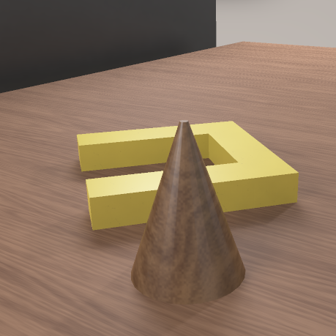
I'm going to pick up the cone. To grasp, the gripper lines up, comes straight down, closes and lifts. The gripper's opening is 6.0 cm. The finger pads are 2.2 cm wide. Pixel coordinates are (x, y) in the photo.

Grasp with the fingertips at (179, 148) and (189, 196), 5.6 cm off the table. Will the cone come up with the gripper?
Yes
